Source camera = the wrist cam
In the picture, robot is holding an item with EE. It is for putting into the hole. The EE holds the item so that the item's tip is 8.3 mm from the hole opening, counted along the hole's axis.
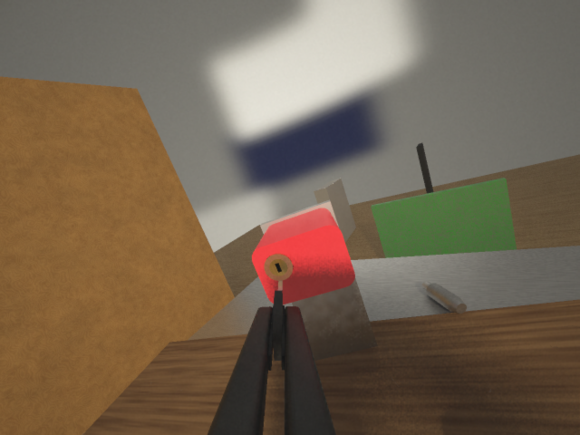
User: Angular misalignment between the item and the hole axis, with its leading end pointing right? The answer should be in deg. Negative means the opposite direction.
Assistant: -4
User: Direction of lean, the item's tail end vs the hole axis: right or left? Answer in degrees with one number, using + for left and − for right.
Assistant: -4
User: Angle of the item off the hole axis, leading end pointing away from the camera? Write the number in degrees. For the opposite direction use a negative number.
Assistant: 6
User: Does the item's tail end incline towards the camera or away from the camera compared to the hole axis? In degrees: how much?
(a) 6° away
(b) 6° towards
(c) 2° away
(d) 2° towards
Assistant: b
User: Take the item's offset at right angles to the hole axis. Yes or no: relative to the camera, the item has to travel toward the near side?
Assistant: Yes
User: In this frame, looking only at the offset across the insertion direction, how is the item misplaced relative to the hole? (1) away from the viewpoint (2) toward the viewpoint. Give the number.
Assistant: 1
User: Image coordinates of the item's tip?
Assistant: (280, 281)
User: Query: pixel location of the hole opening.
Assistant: (278, 267)
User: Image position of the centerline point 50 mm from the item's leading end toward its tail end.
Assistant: (278, 331)
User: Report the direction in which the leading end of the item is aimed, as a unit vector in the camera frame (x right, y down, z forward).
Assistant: [-0.01, -0.17, 0.99]
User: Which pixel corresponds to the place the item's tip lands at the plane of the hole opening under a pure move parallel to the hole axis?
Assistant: (281, 275)
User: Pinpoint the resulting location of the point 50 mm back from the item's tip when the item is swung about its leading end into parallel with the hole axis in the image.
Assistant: (268, 340)
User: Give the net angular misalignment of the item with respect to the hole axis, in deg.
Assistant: 7°
